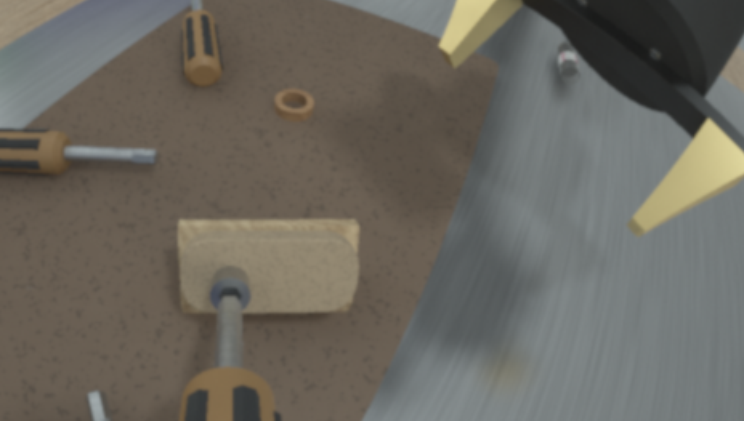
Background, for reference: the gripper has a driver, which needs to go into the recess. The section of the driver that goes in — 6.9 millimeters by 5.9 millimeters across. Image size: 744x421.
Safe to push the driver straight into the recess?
Yes. It's lined up and straight, so slide it straight in.
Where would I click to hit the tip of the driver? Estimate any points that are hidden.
[229, 304]
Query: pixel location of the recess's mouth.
[230, 296]
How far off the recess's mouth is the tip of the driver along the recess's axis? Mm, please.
5 mm
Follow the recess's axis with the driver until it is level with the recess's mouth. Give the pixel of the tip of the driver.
[229, 296]
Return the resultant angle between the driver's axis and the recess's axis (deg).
0°
